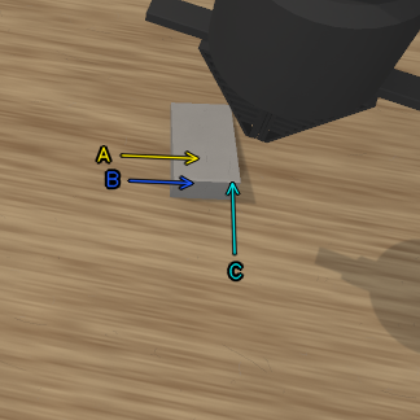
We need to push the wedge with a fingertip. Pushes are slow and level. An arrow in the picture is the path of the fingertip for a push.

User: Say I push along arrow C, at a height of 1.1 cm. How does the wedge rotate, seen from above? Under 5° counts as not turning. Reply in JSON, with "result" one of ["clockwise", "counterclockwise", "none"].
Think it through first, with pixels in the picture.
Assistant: The push goes from (234, 253) to (232, 183).
In the picture, it goes mostly up.
The center of mass is at (202, 157).
The push's line passes right of the center of mass.
Pushing up, right of the center of mass, turns it counterclockwise.
Answer: {"result": "counterclockwise"}
